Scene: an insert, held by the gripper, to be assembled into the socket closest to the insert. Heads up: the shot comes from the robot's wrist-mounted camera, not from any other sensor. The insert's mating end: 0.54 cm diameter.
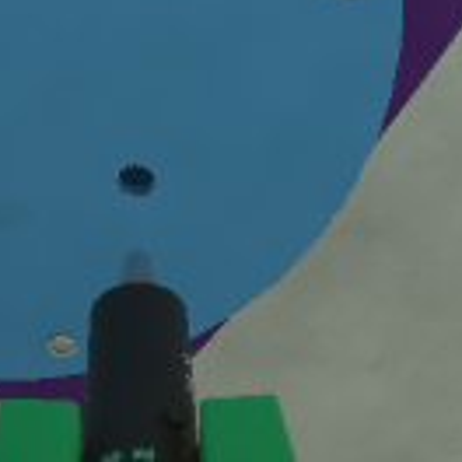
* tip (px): [138, 256]
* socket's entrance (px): [135, 181]
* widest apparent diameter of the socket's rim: 38 px
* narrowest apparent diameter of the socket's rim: 31 px
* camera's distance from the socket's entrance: 15.9 cm
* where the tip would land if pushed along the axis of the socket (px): [143, 204]
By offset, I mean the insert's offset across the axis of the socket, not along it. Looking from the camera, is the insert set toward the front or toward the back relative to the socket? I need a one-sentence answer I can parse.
It is set toward the back.
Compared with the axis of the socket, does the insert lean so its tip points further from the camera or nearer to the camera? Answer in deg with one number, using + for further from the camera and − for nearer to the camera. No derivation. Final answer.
-2
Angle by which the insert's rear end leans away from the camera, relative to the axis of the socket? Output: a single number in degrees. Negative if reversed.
2
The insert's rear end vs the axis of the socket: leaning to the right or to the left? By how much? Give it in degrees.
4° right
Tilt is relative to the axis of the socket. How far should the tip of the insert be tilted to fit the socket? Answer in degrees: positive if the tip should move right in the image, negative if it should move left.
+4°
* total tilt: 4°
